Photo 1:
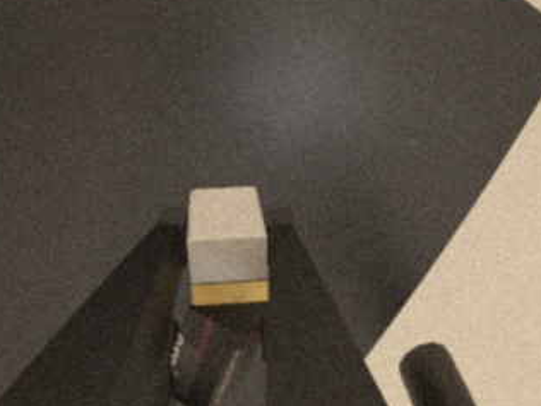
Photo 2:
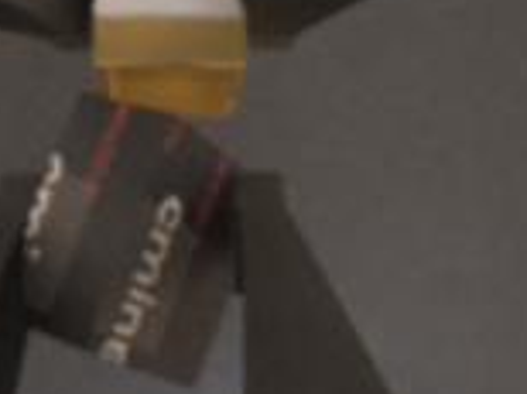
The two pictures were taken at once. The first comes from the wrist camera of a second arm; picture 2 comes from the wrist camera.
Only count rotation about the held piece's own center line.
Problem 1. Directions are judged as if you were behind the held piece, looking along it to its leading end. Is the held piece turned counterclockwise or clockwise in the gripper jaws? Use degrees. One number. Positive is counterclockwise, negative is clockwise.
26
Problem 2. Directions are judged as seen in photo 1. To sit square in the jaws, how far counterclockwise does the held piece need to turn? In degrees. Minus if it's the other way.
26
